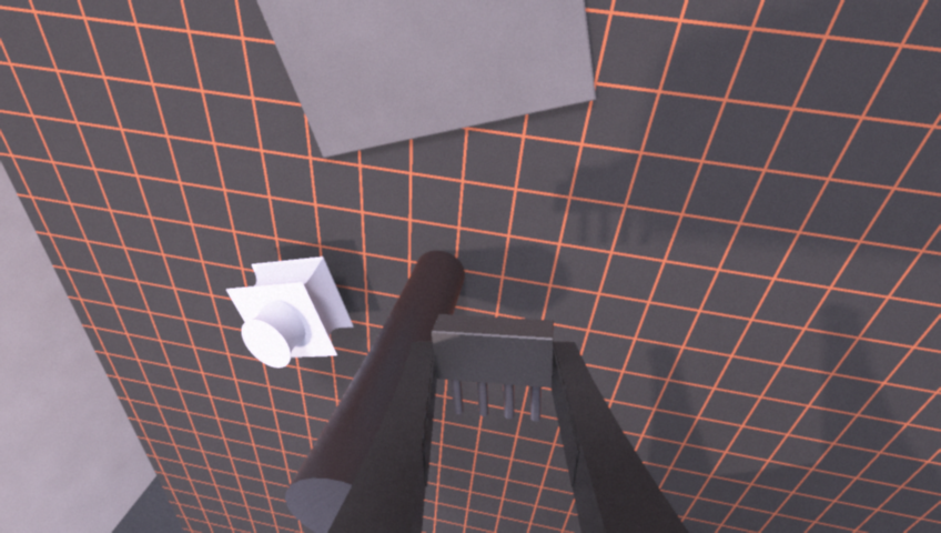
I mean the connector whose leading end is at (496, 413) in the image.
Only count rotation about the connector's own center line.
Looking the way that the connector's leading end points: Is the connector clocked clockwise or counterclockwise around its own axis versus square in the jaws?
Clockwise

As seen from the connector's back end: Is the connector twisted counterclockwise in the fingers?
No

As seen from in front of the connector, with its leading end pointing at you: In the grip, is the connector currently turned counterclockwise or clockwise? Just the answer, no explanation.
Counterclockwise
